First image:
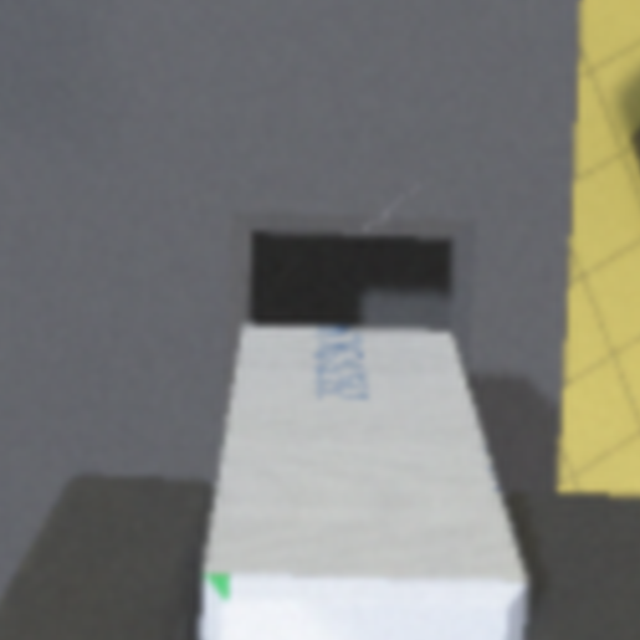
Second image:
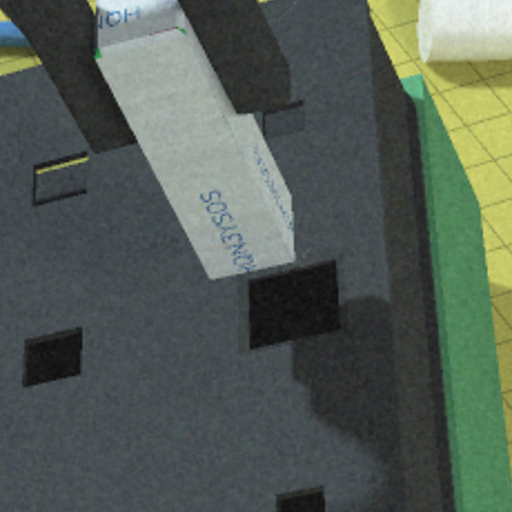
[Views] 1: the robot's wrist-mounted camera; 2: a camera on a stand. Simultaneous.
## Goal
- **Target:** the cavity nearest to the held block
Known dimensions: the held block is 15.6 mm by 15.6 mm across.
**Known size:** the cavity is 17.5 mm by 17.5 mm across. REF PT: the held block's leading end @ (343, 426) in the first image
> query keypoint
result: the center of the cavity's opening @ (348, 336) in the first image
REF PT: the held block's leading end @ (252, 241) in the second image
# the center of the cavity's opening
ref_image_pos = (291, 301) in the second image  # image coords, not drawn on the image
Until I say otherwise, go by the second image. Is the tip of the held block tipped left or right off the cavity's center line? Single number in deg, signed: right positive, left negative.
-1

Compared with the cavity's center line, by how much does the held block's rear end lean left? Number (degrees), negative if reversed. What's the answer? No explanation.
-1

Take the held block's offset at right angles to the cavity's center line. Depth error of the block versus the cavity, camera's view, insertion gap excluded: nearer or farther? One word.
nearer

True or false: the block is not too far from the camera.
True

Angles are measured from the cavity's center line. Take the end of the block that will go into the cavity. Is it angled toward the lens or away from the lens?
Away from the lens

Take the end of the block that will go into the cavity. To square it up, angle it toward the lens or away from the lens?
Toward the lens
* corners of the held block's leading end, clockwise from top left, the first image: (256, 336), (436, 341), (428, 514), (251, 509)
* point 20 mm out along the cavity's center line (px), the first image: (345, 383)
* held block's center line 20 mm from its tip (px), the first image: (347, 499)
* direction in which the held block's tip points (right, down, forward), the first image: [-0.01, -0.17, 0.99]
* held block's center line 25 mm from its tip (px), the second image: (208, 152)
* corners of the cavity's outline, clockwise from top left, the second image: (245, 277), (334, 255), (338, 326), (247, 347)
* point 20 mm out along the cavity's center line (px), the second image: (254, 233)
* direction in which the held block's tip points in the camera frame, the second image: [0.43, 0.66, 0.62]
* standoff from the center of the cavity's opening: 21.2 mm
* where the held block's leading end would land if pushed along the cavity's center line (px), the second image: (291, 313)
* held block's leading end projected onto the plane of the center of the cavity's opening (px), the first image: (347, 371)
